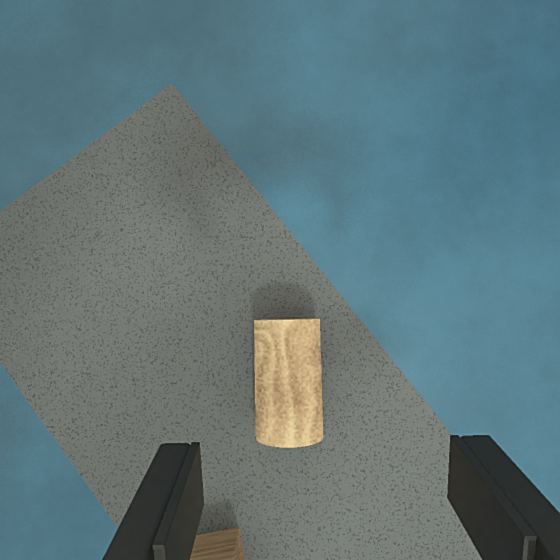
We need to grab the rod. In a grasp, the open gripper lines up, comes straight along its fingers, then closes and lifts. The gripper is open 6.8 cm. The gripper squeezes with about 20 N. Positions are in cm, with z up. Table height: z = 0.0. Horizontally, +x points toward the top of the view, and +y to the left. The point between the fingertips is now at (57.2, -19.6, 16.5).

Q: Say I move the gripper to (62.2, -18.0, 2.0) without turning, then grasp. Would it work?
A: No

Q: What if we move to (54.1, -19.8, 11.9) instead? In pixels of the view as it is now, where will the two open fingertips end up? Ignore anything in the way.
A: (230, 509) and (407, 505)
